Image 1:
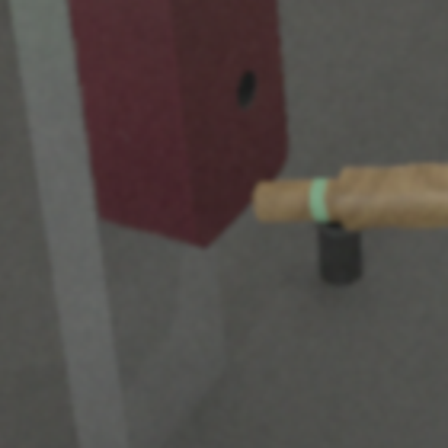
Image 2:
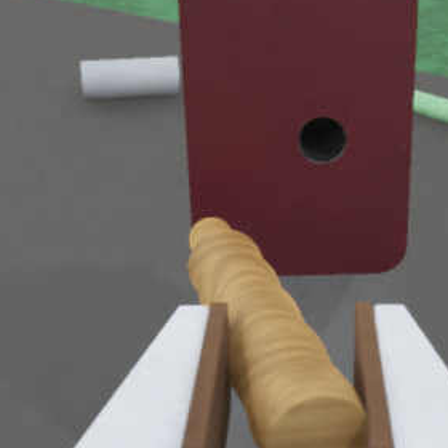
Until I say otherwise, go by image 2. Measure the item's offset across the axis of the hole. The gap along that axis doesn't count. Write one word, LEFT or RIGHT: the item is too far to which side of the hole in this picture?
LEFT
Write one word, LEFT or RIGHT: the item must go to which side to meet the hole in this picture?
RIGHT
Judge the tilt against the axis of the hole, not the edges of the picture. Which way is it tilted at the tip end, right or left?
left
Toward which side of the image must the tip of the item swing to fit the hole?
Right
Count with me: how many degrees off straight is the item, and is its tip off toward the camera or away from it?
10 degrees, away from the camera.
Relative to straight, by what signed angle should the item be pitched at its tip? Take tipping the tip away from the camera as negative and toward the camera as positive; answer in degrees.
+10°
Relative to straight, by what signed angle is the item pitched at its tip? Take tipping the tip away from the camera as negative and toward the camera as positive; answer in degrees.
-10°
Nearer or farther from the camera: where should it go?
nearer
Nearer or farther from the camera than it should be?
farther
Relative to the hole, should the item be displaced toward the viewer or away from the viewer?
Toward the viewer
